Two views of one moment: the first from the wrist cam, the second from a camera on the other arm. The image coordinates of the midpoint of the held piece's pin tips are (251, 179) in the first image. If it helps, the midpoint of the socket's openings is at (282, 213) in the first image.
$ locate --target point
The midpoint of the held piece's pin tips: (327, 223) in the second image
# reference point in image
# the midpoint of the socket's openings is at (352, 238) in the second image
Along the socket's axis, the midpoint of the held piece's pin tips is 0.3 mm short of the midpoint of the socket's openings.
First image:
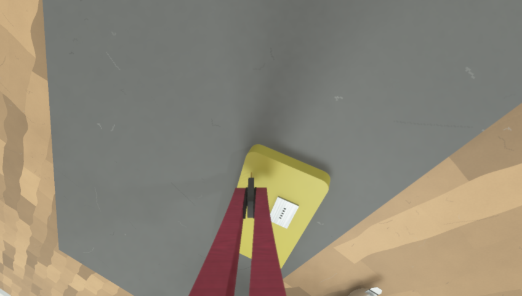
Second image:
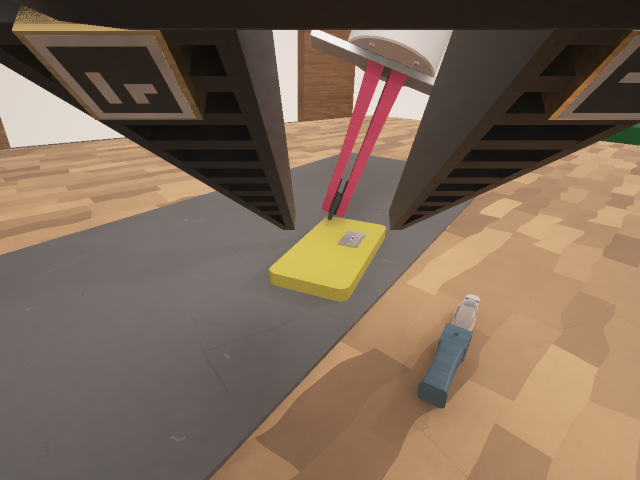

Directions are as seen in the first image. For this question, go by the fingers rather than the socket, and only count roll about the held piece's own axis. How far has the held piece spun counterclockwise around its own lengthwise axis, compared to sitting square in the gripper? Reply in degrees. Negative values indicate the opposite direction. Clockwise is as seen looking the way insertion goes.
-2
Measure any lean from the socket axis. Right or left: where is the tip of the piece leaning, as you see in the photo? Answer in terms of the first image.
left
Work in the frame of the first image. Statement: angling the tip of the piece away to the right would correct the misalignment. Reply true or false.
true
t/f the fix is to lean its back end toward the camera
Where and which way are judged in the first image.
false
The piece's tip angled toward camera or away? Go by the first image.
away
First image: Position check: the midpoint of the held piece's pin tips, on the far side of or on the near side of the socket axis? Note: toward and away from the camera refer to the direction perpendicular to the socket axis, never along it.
Near side
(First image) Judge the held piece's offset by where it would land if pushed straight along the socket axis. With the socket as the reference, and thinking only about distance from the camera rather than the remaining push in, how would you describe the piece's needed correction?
Further from the camera
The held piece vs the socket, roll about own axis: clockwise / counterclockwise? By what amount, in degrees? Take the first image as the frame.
Counterclockwise, 14°
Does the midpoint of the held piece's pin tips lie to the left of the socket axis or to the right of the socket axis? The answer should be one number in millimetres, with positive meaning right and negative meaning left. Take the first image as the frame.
-27.1
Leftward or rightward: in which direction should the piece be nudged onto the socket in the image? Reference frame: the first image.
Rightward
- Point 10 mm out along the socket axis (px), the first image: (278, 224)
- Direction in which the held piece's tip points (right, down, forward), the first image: [0.00, -0.56, 0.83]
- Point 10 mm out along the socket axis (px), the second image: (353, 225)
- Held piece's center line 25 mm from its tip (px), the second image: (338, 196)
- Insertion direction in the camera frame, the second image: [-0.03, 0.91, 0.42]
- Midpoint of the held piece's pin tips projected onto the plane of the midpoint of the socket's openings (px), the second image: (327, 223)
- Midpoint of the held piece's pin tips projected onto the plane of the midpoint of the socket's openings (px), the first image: (251, 178)
